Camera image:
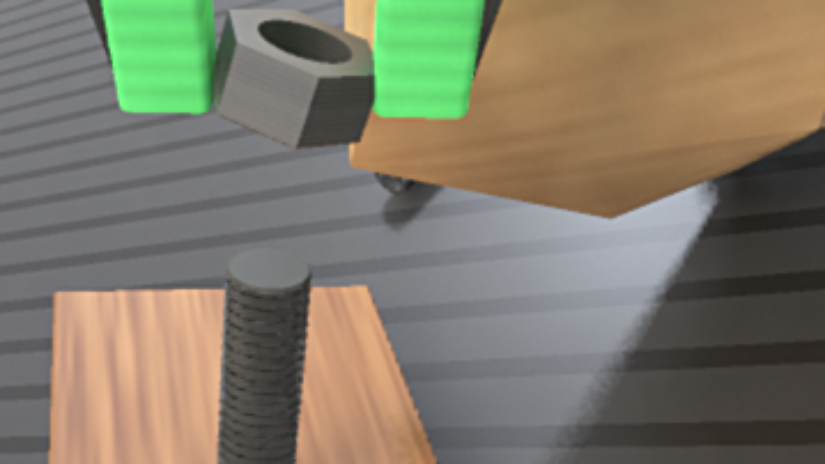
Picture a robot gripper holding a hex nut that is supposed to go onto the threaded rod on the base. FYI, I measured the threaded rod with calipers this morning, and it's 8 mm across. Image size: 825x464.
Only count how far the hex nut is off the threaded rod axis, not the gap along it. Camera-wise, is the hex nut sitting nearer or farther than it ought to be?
farther
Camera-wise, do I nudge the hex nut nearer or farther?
nearer
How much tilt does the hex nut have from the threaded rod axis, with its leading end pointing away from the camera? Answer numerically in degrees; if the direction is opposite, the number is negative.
1
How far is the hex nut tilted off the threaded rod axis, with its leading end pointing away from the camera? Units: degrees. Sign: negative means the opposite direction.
1
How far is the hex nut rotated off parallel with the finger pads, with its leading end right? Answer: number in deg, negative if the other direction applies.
-16
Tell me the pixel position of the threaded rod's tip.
(269, 267)
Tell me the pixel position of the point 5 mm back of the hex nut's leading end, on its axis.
(299, 60)
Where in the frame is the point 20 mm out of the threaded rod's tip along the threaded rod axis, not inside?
(283, 55)
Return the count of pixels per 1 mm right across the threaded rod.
11.2
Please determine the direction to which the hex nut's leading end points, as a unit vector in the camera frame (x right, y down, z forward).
[-0.27, 0.82, 0.50]
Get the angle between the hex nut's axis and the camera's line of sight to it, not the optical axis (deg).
67
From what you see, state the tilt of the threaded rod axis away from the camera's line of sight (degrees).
60
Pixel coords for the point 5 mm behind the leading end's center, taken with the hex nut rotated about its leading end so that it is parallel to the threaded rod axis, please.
(286, 57)
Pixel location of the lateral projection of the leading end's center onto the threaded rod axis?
(278, 134)
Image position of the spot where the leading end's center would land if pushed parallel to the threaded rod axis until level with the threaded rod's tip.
(274, 241)
